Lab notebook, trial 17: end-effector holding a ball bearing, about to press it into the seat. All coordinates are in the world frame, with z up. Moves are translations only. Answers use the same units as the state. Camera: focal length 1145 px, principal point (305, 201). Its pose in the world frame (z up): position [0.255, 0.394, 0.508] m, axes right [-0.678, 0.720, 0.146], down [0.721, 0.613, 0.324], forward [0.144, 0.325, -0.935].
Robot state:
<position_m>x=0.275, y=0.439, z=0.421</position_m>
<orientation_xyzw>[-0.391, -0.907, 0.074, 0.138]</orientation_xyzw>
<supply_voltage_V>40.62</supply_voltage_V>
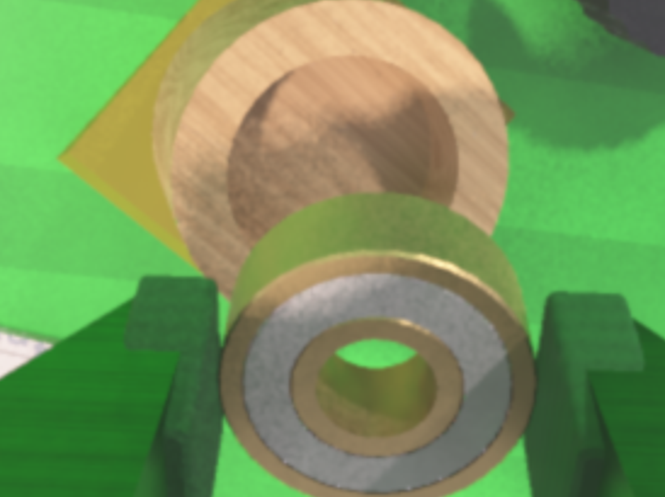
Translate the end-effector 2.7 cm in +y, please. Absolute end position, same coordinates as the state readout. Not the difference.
x=0.275, y=0.466, z=0.421
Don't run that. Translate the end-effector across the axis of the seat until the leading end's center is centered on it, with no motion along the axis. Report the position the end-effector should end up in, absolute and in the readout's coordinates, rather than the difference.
x=0.267, y=0.438, z=0.420
